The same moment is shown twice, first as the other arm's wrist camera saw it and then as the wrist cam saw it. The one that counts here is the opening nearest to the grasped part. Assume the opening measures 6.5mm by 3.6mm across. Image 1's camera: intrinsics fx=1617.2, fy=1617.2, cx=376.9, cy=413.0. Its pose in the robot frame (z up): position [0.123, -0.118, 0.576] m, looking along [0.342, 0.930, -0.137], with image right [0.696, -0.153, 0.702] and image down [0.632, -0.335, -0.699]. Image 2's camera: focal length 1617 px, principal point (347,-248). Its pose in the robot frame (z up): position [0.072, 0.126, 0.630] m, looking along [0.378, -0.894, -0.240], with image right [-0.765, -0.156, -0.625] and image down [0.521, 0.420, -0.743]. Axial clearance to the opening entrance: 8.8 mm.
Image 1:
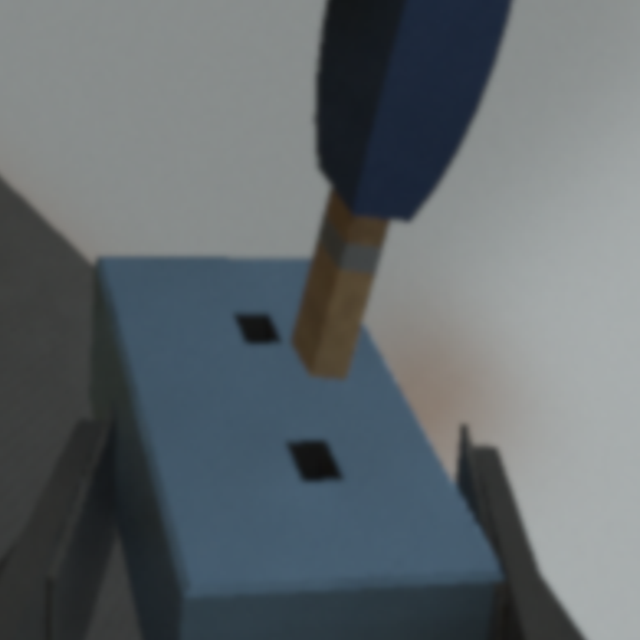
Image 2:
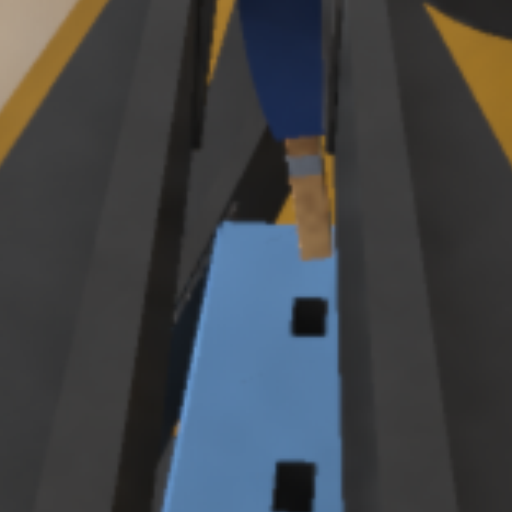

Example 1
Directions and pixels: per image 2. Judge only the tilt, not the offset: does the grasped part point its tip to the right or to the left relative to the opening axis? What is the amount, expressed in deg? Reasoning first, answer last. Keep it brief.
Tip at (317,242)
20 mm back along its center line: (293,59)
If it were straight, that would be at (322,58)
The difference has a component of 29.2 px to the left
At about 10.42 px/mm, that's 29.2 / 10.42 = 2.8 mm
Its tail end leans asin(2.8 / 20) = 8° that way, so its tip points to the right
Answer: 8 degrees right
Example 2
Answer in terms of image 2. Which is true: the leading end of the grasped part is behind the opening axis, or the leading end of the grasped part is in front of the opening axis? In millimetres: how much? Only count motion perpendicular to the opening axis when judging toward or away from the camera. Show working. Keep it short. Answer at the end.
Image 2: tip at (317,242), opening at (309,316)
Image 1: tip at (317,361), opening at (314,460)
Let g be the gap along the axis, d the offset away from image 2's camera, and s the offset to the right in image 2
s ≈ 0.5 mm
In image 2 it looks 6.9 mm out along the axis: 0.82 g + 0.57 d = 6.9
In image 1 it looks 7.8 mm out along the axis: 0.86 g - 0.48 d - 0.16 s = 7.8
Solving: g = 8.8 mm, d = -0.6 mm
Answer: 0.6 mm in front
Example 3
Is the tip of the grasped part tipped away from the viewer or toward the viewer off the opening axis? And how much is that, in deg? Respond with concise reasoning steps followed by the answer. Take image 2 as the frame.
If it were straight, the grasped part would be seen about 57° from end-on
It's seen about 58° from end-on
Its tail end leans 58 - 57 = 1° away from the viewer, so its tip points toward the viewer
Answer: 1 degree toward
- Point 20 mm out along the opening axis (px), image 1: (341,233)
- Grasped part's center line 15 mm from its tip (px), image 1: (365,185)
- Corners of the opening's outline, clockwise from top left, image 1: (284,441), (326,439), (345,480), (301,482)
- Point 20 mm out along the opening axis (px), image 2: (314,138)
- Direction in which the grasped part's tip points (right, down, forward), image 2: [0.11, 0.96, 0.27]
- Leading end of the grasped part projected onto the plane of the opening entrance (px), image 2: (314,320)
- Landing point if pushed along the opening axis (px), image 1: (306,457)
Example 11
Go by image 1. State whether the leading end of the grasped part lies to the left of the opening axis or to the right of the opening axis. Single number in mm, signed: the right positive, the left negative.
-0.7
